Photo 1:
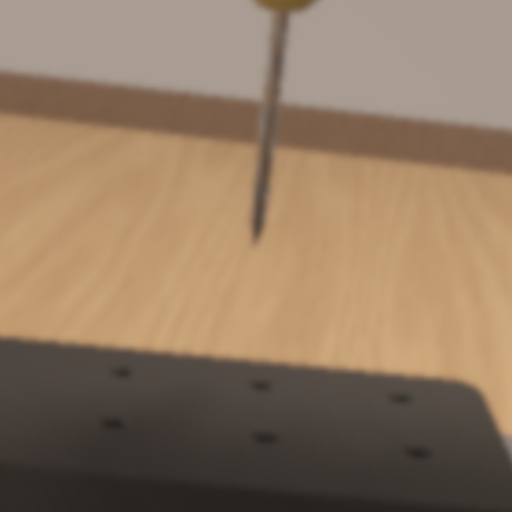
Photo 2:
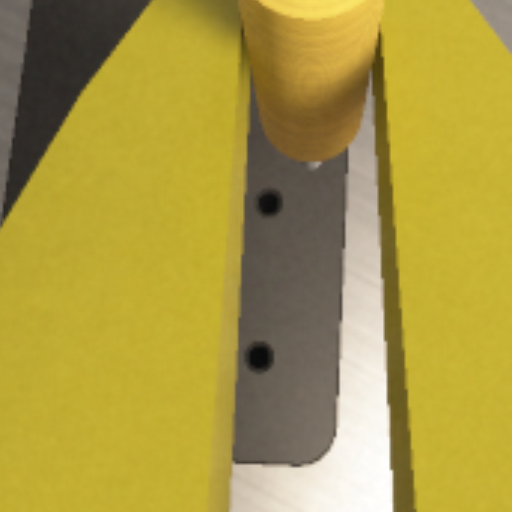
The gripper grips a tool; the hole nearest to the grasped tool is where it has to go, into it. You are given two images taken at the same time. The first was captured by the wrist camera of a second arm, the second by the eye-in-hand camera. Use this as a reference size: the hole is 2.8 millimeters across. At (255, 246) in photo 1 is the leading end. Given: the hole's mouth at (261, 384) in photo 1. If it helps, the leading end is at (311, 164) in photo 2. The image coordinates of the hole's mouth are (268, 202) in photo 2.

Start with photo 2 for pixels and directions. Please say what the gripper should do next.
Tilt the tool's rear end 4 degrees to the right, pivoting on its leading end. Shift the tool 4.5 mm to the left and 2.4 mm toward the bottom of the picture. Then guide it straight in.
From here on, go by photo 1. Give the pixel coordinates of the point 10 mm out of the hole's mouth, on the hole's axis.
(269, 315)
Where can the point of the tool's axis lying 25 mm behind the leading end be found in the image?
(275, 64)
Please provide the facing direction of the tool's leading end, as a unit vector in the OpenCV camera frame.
[-0.07, 0.91, 0.40]
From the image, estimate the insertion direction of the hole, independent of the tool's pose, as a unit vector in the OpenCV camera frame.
[-0.08, 0.94, 0.34]
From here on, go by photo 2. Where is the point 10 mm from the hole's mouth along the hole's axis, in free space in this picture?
(271, 193)
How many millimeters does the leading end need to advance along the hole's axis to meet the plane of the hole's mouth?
18.1 mm
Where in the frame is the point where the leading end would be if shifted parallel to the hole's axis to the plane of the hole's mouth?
(302, 184)
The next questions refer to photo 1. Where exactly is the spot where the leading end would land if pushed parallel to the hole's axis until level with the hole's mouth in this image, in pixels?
(240, 371)
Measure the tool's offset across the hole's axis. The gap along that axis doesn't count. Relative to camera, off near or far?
Far
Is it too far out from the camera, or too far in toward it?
Too far out from the camera, 4.2 mm.
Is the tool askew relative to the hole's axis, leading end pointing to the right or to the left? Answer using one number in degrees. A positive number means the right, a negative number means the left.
0
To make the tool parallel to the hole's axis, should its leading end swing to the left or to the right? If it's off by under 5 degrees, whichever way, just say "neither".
neither
